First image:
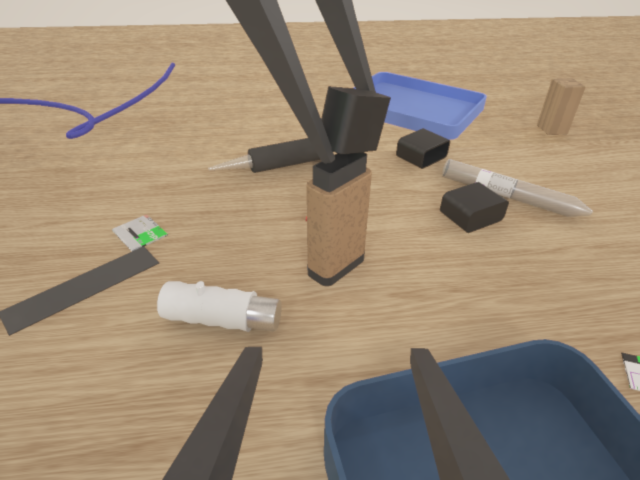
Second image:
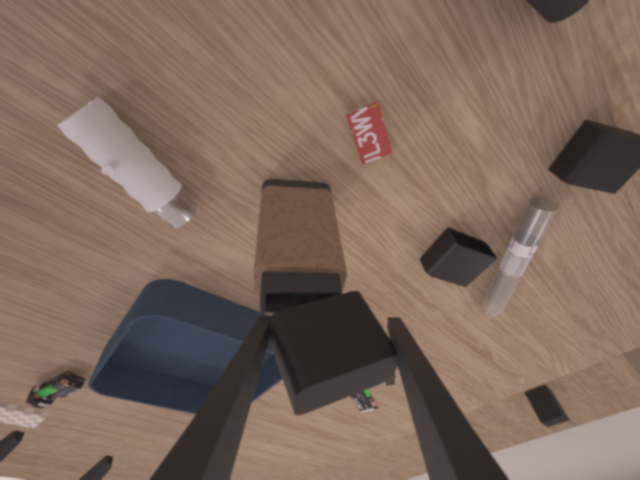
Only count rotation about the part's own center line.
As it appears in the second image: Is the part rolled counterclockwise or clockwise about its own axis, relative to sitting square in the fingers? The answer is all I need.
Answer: clockwise
